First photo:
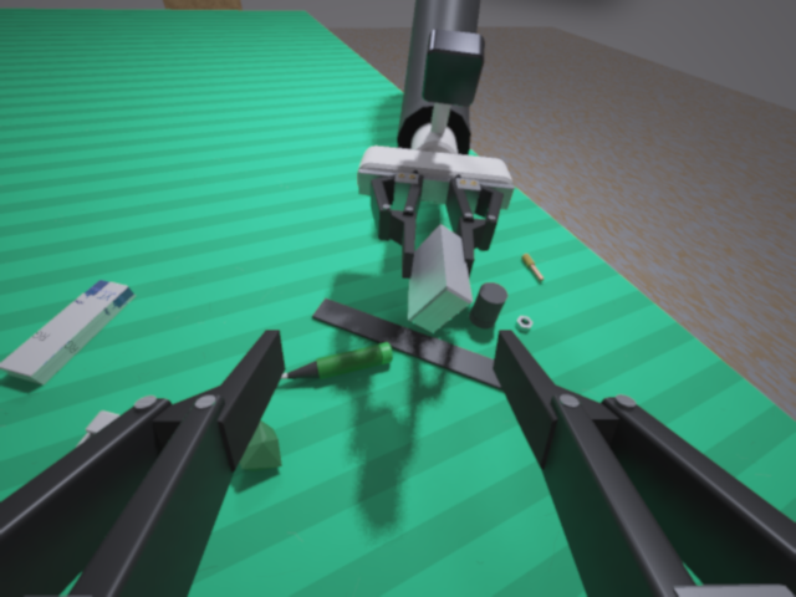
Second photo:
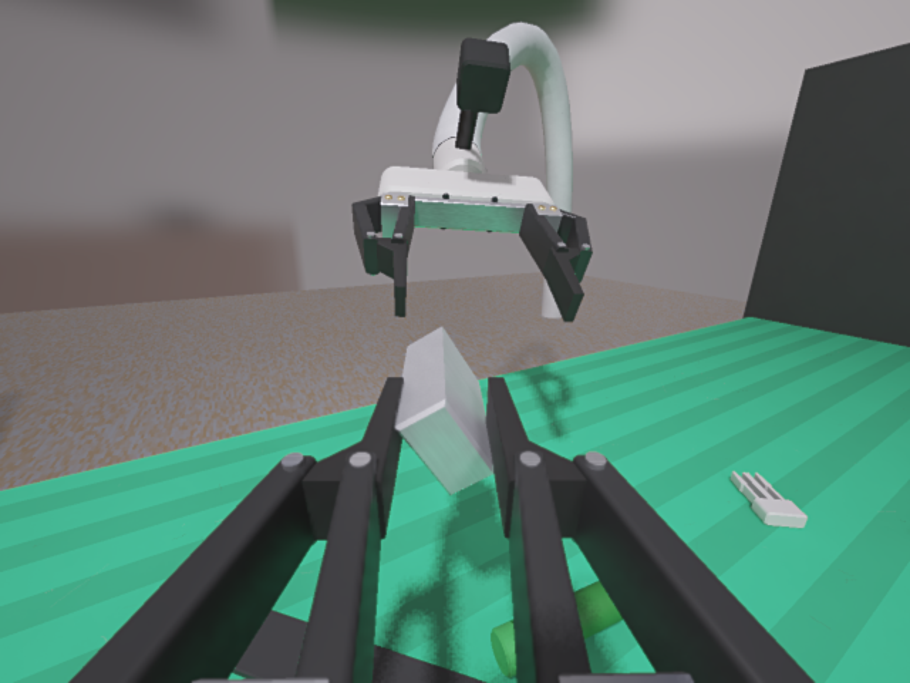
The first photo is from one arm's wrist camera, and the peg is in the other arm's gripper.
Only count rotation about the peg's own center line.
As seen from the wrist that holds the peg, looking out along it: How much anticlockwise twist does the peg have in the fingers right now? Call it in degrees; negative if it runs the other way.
32
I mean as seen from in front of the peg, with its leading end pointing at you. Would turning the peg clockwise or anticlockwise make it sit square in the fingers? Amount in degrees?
anticlockwise, 32 degrees
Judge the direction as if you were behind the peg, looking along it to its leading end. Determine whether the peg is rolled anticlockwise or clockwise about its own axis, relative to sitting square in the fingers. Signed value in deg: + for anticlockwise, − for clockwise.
32
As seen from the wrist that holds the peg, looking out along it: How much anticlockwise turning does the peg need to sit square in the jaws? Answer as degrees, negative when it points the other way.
-32
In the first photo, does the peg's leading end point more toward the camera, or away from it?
toward
